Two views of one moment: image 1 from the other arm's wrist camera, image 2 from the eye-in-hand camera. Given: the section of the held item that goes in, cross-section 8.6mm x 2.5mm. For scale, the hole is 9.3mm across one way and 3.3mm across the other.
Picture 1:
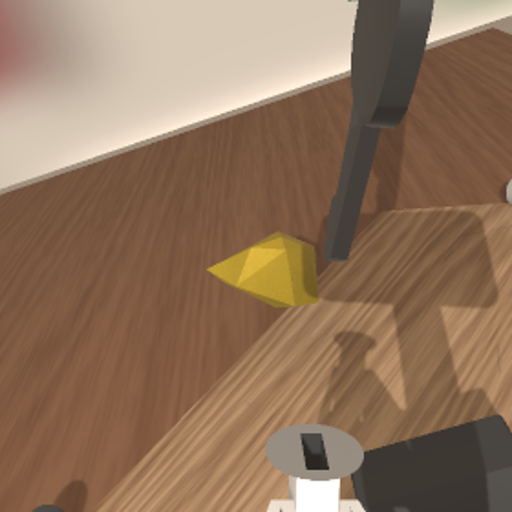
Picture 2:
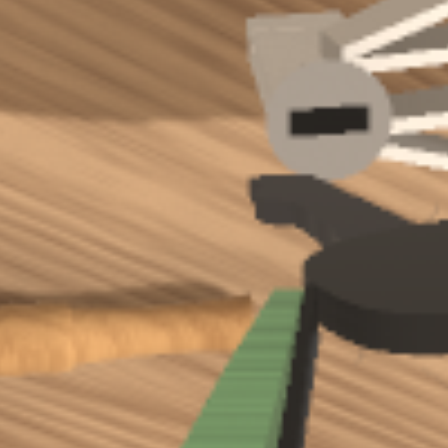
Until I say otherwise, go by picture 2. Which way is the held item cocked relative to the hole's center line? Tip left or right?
left

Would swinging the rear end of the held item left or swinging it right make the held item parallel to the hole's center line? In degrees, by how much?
left, 21 deg

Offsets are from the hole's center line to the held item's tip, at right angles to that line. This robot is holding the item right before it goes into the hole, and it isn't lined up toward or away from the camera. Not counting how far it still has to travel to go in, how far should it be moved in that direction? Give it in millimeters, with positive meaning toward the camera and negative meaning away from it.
-6 mm

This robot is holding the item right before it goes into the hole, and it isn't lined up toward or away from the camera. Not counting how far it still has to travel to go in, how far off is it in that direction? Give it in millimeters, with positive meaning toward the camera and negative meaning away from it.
+6 mm

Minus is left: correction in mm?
9 mm

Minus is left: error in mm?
-9 mm

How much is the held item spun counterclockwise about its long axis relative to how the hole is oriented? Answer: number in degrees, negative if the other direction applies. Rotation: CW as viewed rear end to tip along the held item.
0
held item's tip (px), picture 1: (332, 255)
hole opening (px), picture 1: (314, 450)
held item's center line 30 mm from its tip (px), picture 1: (374, 78)
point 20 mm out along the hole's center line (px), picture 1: (319, 328)
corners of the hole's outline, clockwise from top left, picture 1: (300, 433), (321, 433), (329, 469), (306, 469)
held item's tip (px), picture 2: (260, 188)
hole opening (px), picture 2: (329, 120)
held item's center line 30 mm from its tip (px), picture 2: (407, 260)
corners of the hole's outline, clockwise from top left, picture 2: (287, 110), (369, 104), (370, 131), (289, 137)
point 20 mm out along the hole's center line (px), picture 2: (354, 182)
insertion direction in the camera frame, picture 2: [-0.20, -0.38, 0.90]
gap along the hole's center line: 0.027 m
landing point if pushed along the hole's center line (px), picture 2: (236, 103)
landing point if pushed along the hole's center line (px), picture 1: (325, 413)
